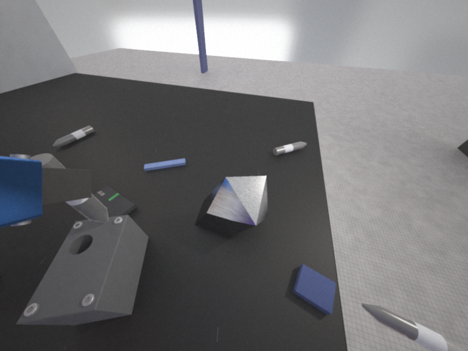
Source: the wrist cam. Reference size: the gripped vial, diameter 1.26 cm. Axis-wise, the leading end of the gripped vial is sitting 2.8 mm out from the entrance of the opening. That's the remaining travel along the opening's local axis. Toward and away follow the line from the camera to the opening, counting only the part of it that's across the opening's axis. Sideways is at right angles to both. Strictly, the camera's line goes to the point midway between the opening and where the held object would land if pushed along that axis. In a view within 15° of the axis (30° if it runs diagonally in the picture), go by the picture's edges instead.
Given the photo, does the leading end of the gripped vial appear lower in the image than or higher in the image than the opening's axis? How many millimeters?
20.8 mm higher
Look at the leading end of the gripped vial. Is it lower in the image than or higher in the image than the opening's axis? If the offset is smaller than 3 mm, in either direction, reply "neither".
higher
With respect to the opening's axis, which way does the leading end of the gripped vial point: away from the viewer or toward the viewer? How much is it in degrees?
0 degrees
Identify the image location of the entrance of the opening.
(81, 244)
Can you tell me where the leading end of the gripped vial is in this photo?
(106, 220)
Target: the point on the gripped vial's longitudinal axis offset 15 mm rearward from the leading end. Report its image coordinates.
(95, 211)
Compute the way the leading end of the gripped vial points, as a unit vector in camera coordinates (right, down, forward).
[-0.02, 0.69, 0.72]
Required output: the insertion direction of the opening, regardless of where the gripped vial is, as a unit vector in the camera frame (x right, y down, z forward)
[-0.02, 0.69, 0.72]
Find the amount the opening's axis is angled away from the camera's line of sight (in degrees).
44
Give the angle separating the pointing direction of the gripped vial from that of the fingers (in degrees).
44
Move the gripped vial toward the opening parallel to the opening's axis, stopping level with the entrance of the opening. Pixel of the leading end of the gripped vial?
(108, 222)
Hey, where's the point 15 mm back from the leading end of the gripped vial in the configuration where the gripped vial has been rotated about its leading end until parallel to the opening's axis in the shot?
(95, 211)
